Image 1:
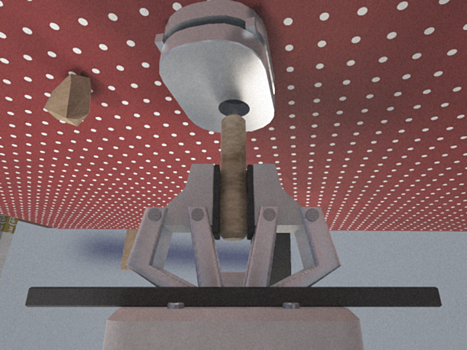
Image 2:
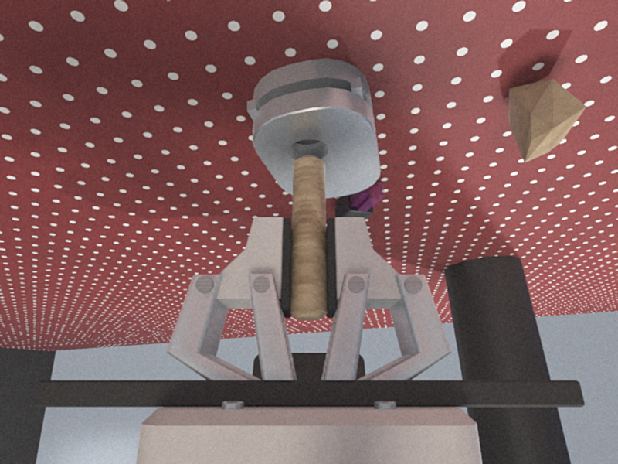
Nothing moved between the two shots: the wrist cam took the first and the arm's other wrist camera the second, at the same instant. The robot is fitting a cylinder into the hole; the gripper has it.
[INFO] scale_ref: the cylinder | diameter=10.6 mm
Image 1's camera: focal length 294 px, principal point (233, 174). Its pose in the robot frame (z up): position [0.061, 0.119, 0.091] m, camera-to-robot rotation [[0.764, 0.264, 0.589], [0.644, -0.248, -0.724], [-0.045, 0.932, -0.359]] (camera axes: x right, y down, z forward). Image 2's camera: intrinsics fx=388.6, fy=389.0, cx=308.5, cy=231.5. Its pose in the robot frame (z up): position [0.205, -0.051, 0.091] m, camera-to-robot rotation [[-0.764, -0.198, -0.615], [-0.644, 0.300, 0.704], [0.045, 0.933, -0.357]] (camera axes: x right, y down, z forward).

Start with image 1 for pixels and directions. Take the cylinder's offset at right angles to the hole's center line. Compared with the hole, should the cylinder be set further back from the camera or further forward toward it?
Further forward
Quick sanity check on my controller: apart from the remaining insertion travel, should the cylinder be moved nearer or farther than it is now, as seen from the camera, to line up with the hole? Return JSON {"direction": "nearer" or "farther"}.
{"direction": "nearer"}
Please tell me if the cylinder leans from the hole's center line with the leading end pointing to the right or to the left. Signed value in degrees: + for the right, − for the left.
-2.6
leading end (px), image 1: (233, 118)
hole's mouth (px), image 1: (234, 108)
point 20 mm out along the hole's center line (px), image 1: (231, 150)
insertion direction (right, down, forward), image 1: [0.05, -0.93, 0.36]
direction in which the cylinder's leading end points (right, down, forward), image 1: [0.00, -0.93, 0.36]
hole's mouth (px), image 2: (308, 151)
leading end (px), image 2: (308, 161)
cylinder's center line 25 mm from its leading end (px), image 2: (308, 231)
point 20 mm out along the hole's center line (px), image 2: (310, 204)
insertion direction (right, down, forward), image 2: [-0.05, -0.93, 0.36]
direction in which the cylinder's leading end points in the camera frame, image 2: [0.00, -0.93, 0.36]
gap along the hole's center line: 4.4 mm
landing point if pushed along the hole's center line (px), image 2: (308, 149)
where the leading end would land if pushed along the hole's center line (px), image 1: (233, 110)
